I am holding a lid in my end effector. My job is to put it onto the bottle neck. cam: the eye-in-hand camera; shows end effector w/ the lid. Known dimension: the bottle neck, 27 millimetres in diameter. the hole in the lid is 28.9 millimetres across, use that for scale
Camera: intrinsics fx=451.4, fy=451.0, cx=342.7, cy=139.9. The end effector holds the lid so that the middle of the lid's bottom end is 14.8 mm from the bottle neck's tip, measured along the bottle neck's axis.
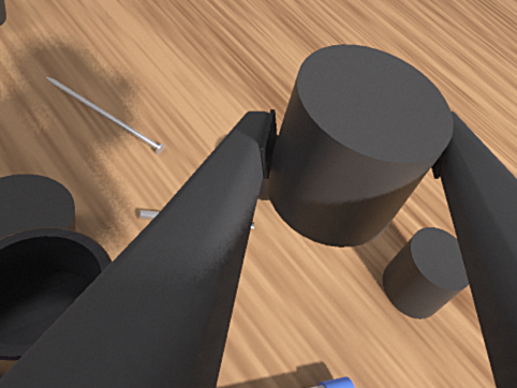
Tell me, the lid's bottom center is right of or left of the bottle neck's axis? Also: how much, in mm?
Right, 53.5 mm

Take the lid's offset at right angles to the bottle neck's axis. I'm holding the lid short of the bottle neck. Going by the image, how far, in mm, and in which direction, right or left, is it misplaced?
53.5 mm, right

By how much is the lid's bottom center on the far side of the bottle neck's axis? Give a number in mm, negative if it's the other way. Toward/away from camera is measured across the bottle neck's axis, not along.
31.6

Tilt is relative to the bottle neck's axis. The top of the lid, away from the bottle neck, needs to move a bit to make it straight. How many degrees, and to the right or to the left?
3° to the right

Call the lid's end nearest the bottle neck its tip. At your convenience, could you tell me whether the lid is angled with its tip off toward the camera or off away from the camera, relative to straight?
Away
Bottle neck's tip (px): (37, 286)
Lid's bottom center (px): (332, 187)
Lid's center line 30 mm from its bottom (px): (374, 102)
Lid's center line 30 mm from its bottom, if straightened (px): (382, 100)
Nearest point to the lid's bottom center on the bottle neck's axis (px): (30, 246)
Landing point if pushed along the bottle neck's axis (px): (312, 220)
